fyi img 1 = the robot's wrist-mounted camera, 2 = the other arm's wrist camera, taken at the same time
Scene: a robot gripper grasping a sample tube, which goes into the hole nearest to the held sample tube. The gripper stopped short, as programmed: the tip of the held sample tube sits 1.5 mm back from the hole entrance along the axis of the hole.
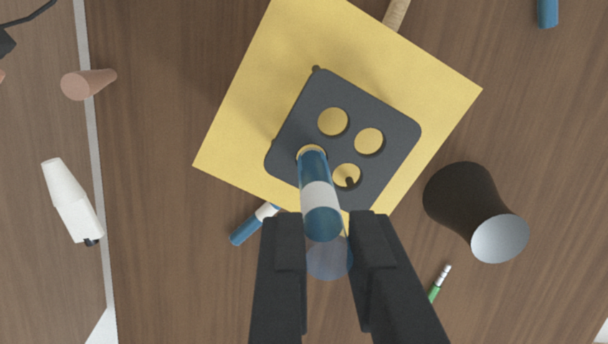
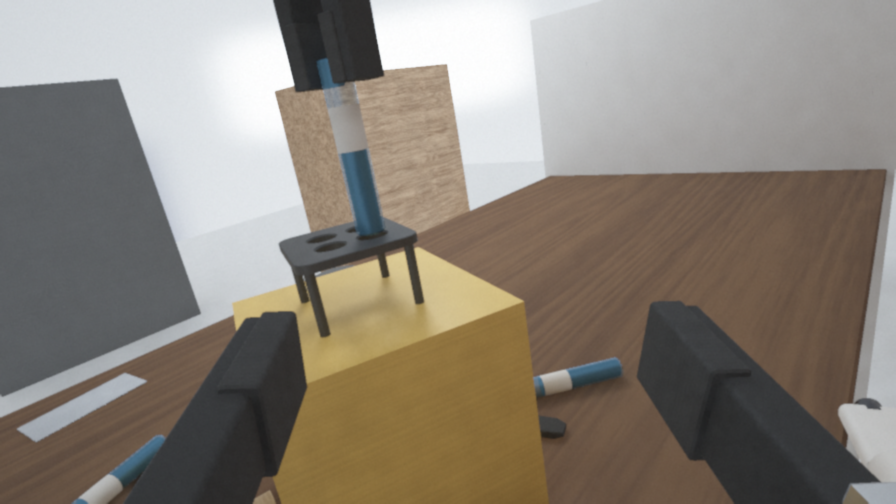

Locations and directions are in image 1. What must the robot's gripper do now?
It's lined up and straight, so guide it straight in.
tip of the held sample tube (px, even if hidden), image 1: (311, 160)
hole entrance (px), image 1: (311, 159)
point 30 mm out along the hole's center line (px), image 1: (315, 184)
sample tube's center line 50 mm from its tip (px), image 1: (320, 209)
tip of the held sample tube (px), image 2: (371, 231)
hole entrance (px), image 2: (372, 234)
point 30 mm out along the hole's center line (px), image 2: (359, 175)
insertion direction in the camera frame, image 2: [0.16, 0.94, 0.31]
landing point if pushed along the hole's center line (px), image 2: (372, 234)
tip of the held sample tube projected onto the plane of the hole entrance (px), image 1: (311, 159)
